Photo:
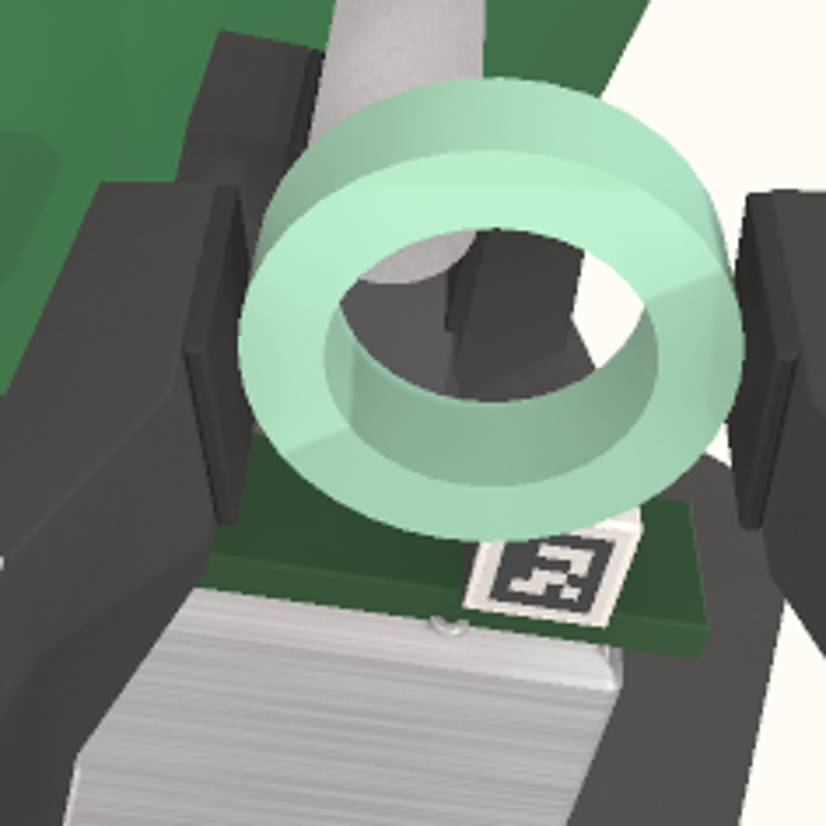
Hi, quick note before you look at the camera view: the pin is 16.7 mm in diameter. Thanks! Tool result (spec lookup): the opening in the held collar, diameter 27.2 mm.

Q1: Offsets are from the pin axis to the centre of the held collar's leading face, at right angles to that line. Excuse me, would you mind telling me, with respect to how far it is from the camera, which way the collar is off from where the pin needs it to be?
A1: Too far from the camera

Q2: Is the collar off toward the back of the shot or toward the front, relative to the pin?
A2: Toward the back

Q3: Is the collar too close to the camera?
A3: No.

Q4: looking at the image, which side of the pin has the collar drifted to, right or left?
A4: right

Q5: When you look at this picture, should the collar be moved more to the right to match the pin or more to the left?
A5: left

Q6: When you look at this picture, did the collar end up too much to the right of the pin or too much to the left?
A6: right
